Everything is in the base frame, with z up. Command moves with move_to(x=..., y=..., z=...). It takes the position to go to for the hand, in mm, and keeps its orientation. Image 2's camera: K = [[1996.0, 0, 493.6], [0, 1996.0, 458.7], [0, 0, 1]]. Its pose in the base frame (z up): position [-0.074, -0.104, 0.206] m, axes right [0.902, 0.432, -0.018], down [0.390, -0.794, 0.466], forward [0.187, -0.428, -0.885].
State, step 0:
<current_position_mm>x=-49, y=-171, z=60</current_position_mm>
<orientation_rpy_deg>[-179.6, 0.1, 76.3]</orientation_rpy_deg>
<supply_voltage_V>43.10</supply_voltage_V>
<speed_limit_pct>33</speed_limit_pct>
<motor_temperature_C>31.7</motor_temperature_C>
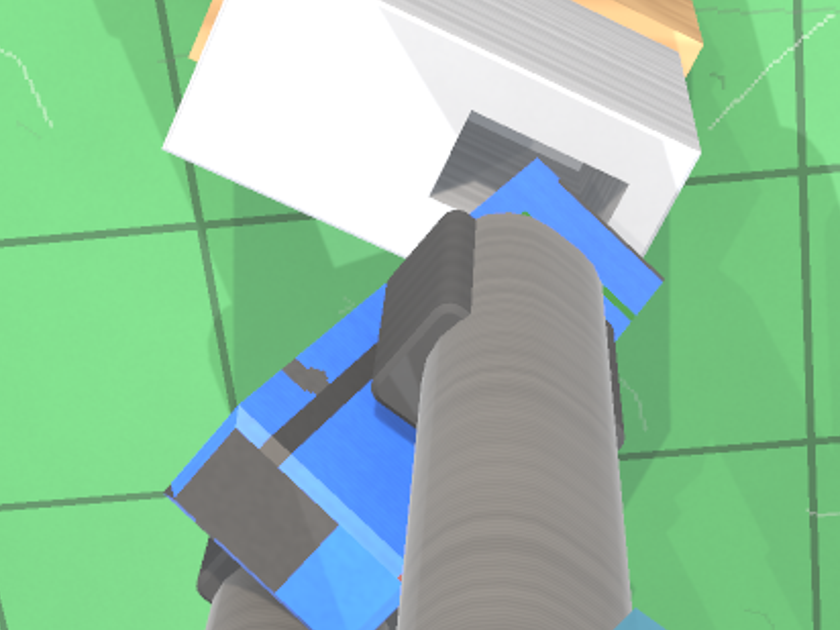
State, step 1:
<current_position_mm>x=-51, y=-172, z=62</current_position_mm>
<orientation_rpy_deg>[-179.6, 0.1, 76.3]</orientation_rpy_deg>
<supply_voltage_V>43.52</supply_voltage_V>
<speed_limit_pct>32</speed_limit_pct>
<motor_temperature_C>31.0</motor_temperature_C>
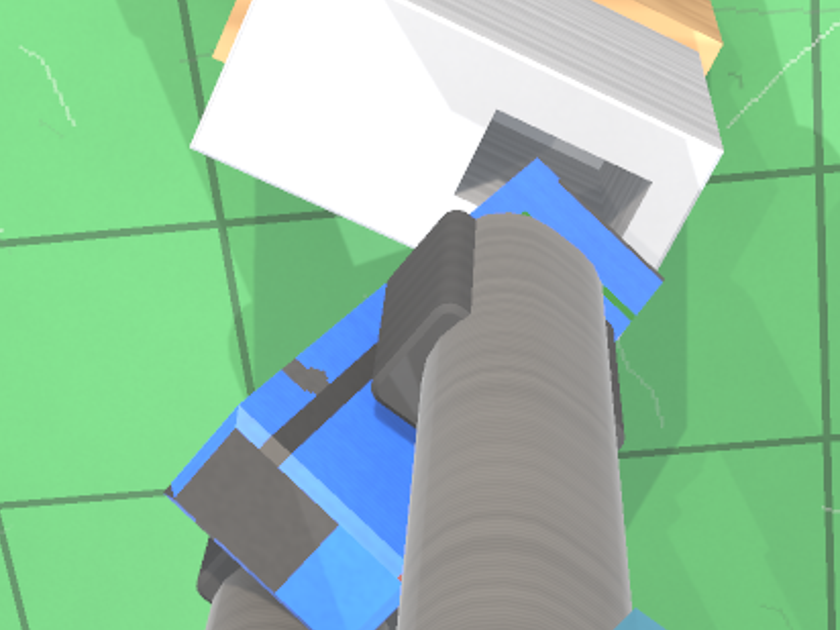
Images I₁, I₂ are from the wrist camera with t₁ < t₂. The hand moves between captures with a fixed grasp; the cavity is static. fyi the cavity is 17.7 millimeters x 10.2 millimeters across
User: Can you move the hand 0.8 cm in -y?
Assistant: move_to(x=-51, y=-180, z=62)

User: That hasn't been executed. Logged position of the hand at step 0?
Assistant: x=-49, y=-171, z=60
